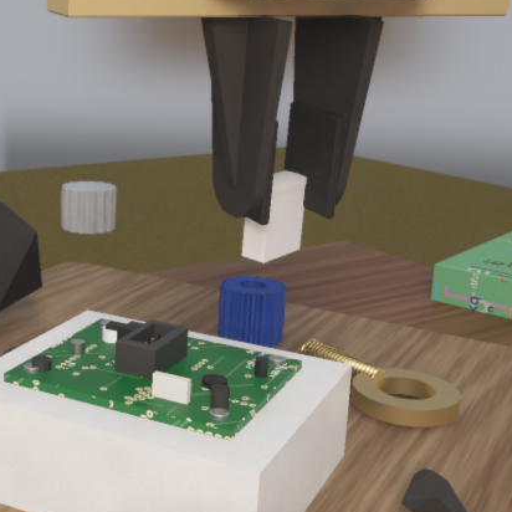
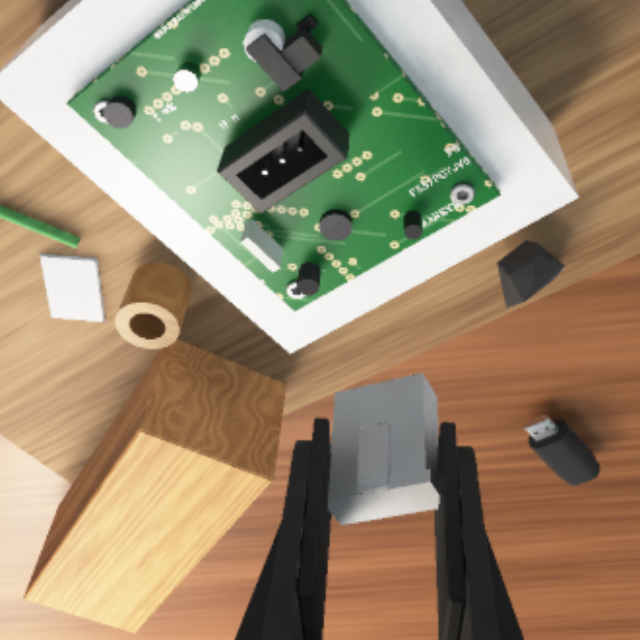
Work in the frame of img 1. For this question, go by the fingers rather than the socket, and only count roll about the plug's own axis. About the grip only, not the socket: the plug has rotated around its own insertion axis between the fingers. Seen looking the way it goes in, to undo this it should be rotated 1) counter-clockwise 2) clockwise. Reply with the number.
2
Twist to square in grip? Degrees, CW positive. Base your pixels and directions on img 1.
+23°
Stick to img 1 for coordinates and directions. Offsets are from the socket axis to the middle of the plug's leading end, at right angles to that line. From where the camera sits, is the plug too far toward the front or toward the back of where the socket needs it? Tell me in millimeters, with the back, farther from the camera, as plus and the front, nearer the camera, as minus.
-13 mm
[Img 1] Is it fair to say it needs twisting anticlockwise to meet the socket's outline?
Yes
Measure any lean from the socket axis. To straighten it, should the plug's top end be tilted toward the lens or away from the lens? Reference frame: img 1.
Away from the lens, 4 degrees.
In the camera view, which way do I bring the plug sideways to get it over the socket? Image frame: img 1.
To the left
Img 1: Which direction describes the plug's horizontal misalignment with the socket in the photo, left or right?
Right
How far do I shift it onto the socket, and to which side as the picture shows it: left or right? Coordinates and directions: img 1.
30 mm to the left
